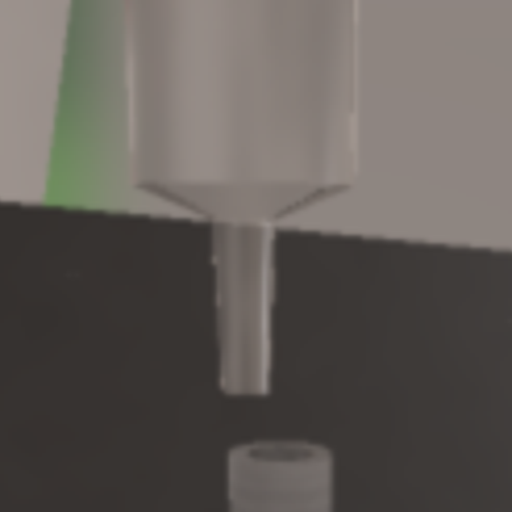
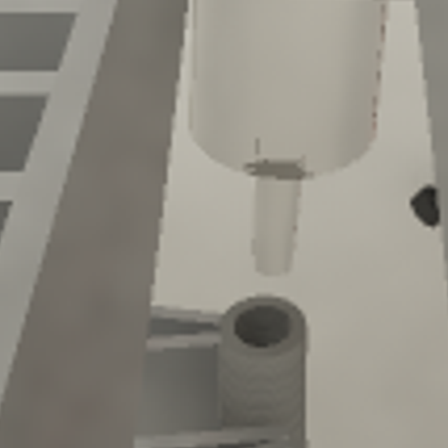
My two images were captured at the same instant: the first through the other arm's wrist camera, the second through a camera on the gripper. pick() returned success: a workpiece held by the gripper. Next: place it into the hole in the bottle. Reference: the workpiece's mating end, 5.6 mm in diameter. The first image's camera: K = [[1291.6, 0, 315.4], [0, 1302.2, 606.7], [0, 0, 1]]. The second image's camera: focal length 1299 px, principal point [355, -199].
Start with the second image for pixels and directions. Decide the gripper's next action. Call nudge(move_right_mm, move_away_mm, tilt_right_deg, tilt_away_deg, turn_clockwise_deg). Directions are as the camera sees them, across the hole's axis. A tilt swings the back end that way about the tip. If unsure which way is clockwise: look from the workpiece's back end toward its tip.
nudge(-1.1, -3.4, -3, 0, 0)

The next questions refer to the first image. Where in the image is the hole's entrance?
[280, 453]

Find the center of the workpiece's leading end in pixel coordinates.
[245, 391]

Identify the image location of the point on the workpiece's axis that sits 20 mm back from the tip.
[243, 165]

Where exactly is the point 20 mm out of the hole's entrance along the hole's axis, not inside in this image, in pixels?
[279, 232]

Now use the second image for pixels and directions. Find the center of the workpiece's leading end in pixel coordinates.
[272, 263]

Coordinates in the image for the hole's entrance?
[262, 325]

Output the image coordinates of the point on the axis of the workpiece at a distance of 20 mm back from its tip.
[283, 109]

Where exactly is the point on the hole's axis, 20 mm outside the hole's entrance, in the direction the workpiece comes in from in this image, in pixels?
[261, 173]

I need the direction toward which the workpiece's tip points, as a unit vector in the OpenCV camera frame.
[-0.08, 0.94, 0.33]

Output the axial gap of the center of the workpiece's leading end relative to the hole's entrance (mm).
5.6

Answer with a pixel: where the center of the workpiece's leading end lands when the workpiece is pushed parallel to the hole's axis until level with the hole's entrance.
[272, 304]

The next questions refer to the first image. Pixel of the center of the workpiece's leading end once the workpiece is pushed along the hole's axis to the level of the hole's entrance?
[246, 450]
